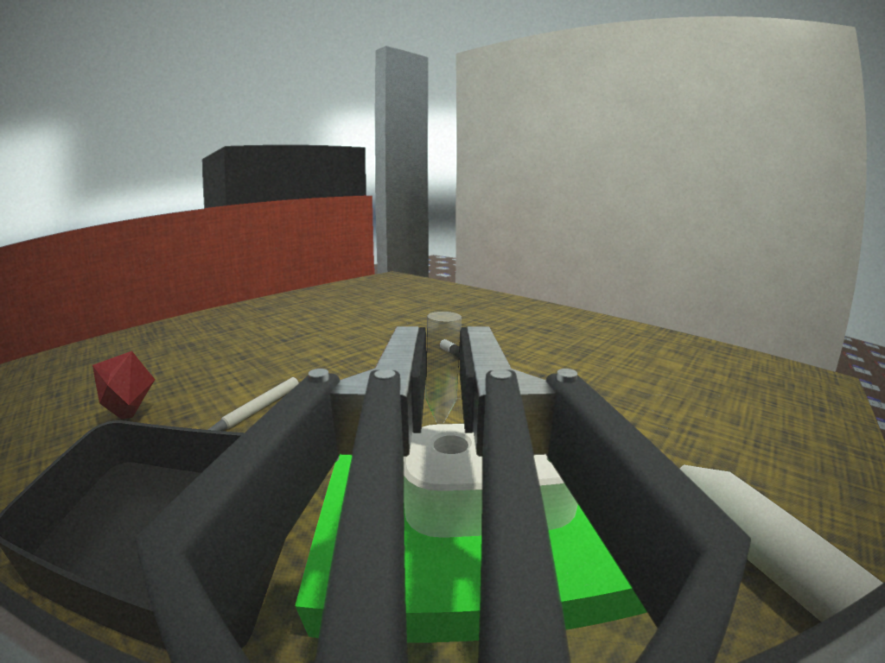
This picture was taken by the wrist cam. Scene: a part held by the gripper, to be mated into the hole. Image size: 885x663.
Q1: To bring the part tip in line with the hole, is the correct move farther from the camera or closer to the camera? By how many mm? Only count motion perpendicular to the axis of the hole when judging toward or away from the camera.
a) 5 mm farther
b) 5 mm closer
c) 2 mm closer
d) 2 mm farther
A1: c
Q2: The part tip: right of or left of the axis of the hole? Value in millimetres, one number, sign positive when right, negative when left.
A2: -4
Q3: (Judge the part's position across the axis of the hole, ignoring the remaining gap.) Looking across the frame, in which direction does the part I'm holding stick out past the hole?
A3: To the left.
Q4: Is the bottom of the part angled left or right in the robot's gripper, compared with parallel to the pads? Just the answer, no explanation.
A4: left
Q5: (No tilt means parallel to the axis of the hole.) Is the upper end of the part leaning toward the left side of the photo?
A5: No
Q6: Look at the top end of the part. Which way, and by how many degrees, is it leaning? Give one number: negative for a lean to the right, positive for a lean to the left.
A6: -2°
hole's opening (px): (450, 442)
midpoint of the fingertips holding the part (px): (442, 350)
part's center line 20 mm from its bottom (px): (442, 369)
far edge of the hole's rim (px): (450, 432)
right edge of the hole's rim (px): (468, 442)
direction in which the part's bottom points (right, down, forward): [-0.04, 0.95, 0.31]
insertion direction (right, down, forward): [0.00, 0.95, 0.31]
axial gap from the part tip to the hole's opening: 7 mm
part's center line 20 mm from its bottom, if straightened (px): (439, 369)
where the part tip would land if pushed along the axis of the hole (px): (440, 439)
